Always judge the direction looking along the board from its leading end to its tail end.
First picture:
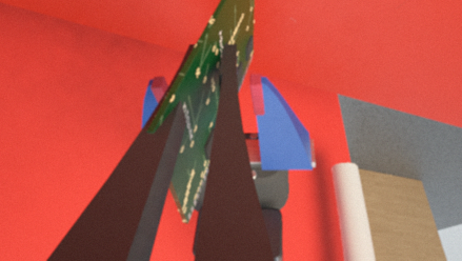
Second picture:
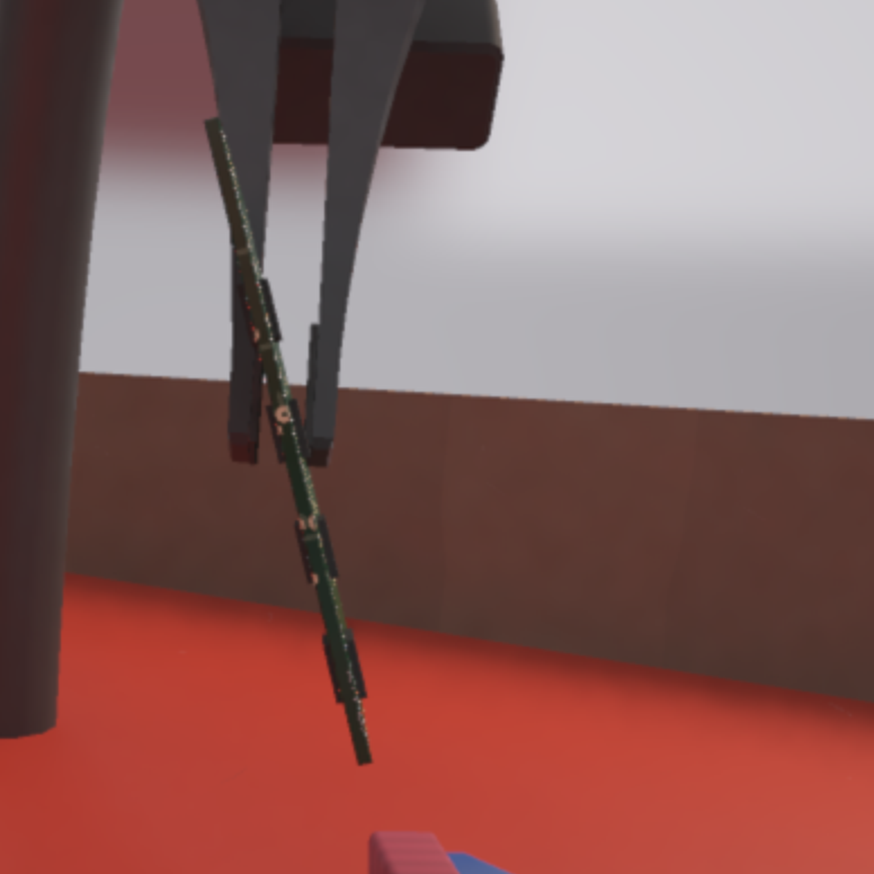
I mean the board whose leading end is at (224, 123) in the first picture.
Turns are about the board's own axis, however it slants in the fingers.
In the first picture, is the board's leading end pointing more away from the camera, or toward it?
Away

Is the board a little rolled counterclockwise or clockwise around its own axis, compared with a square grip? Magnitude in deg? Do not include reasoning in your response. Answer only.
Counterclockwise, 16.8 degrees
